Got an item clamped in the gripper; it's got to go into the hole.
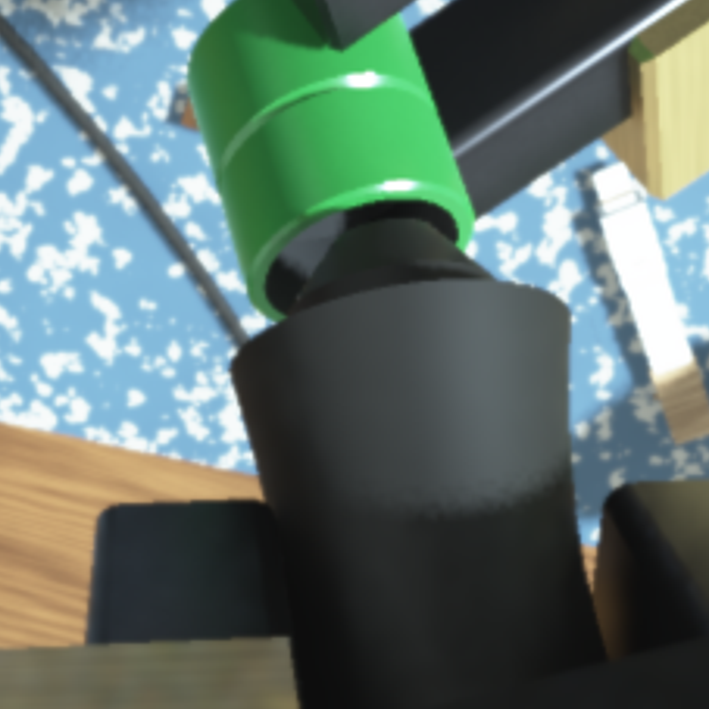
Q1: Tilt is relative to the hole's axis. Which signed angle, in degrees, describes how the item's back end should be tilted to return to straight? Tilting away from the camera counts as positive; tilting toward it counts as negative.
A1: -8°
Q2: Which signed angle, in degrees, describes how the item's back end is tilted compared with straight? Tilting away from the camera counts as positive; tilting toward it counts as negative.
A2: +8°
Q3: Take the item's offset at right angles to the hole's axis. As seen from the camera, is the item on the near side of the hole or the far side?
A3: near
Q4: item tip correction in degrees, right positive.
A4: -10
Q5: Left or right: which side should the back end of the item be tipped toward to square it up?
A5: Right
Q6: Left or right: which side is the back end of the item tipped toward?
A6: Left
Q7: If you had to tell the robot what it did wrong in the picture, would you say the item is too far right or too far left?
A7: I'd say it's too far right.
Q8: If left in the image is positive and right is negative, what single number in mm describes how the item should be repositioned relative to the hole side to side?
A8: +2.1 mm
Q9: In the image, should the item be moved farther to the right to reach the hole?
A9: No
